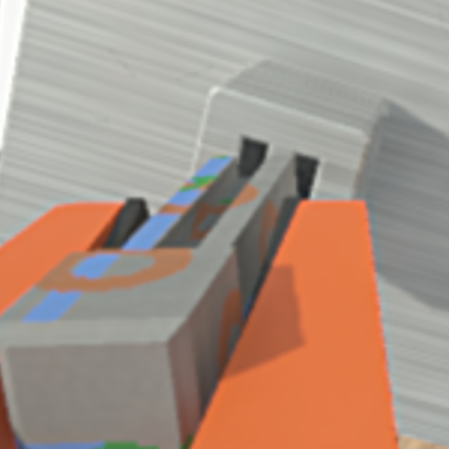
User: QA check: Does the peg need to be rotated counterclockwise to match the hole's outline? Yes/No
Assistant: No
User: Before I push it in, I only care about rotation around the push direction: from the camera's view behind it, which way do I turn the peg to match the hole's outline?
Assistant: Clockwise
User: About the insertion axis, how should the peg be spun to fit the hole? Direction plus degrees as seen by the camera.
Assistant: CW 19°
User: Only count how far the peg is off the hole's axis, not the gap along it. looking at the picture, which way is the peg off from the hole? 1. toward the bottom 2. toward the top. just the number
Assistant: 2
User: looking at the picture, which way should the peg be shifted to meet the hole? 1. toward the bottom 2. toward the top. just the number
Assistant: 1
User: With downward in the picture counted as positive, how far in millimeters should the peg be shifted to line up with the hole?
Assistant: +1.5 mm
